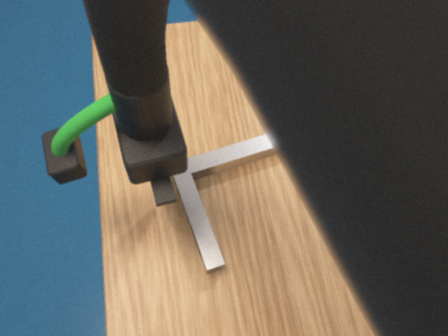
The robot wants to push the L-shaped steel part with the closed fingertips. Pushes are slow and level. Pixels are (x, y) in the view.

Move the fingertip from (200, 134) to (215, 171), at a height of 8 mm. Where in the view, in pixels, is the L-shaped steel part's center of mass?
(221, 181)

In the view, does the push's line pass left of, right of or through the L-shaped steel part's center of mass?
Through it

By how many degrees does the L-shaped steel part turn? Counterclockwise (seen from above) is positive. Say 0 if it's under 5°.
0
